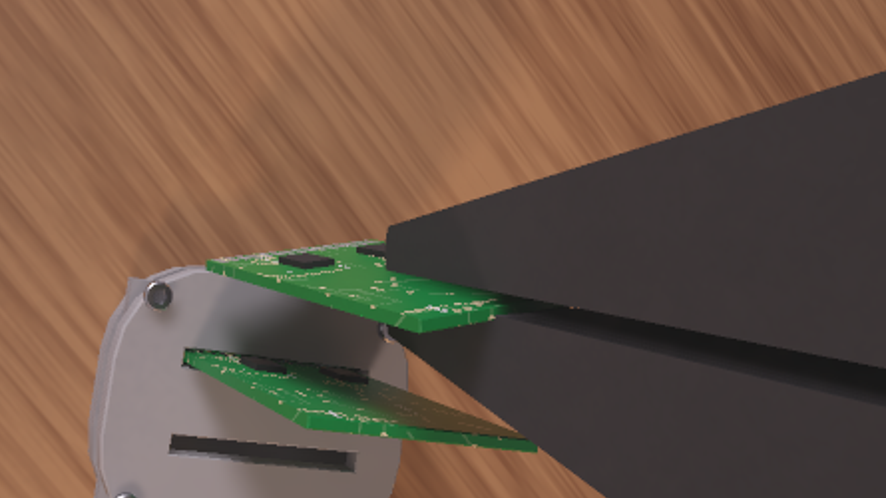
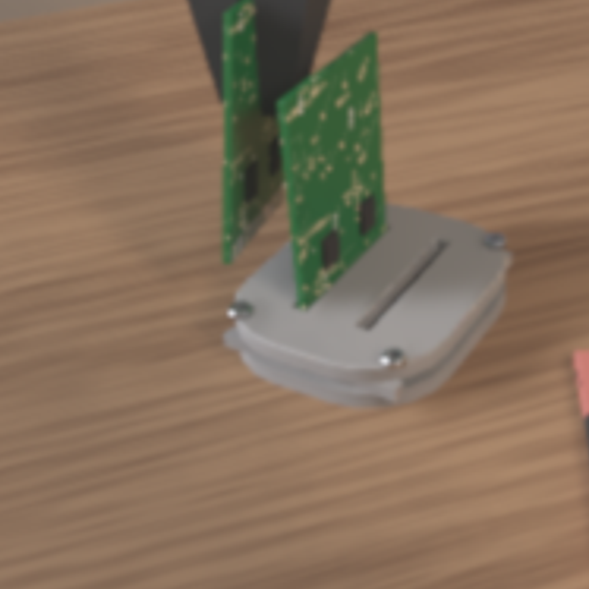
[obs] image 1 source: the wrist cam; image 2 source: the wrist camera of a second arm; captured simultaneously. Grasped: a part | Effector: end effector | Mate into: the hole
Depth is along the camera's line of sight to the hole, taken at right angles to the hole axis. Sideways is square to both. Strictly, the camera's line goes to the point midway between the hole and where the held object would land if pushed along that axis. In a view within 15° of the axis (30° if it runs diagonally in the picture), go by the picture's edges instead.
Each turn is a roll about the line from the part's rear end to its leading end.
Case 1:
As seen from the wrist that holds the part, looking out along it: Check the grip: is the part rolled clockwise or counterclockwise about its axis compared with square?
Counterclockwise

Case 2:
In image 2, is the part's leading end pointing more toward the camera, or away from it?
Away

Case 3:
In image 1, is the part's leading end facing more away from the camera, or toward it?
Away

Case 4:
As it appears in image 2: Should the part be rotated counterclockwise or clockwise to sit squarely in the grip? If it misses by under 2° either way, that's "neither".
Clockwise

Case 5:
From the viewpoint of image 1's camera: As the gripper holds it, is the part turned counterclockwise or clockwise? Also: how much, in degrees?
4.8° counterclockwise
